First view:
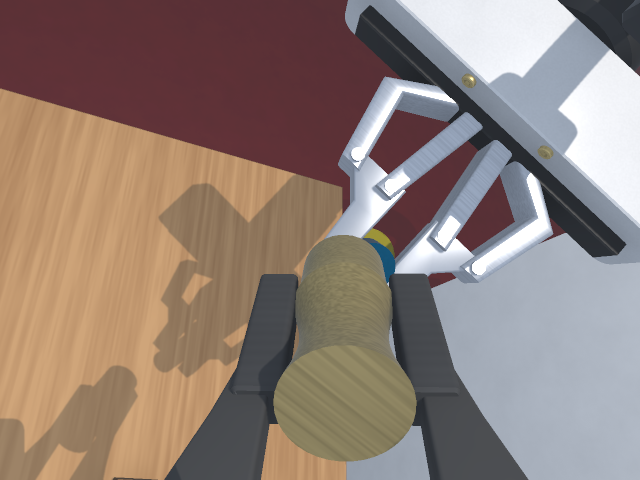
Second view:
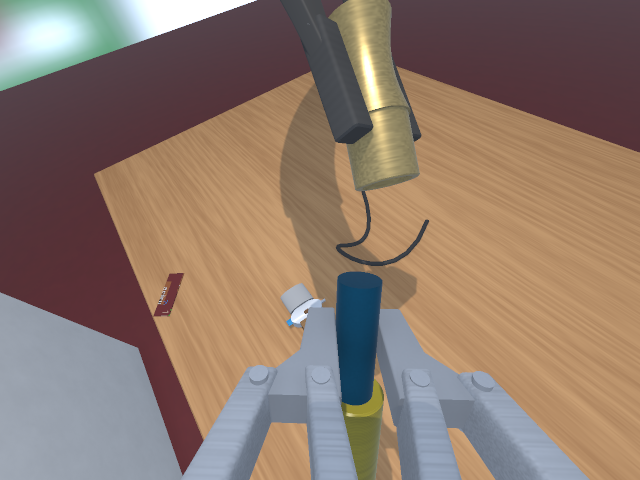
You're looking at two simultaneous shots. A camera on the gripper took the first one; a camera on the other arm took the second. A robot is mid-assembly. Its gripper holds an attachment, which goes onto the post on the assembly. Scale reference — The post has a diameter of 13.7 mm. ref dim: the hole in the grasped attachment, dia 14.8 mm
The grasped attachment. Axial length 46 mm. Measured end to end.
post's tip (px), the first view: (372, 265)
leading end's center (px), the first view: (343, 271)
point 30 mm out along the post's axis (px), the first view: (379, 278)
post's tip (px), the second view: (359, 279)
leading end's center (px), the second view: (386, 183)
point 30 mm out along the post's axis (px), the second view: (366, 178)
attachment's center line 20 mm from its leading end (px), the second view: (373, 115)
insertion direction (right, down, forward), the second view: [-0.01, 0.97, 0.26]
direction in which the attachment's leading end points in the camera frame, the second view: [0.20, 0.98, 0.04]
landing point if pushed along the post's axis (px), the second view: (378, 274)
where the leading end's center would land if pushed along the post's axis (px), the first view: (344, 261)
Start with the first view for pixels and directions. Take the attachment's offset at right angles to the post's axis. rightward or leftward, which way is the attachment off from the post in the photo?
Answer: leftward
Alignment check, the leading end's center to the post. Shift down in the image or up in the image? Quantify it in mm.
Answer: 1.4 mm down
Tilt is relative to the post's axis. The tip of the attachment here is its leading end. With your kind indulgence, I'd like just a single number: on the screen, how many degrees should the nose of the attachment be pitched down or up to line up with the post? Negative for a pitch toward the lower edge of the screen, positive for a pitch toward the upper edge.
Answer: -17.8°
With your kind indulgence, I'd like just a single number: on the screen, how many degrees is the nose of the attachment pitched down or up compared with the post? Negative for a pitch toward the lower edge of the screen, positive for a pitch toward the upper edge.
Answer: +17.8°
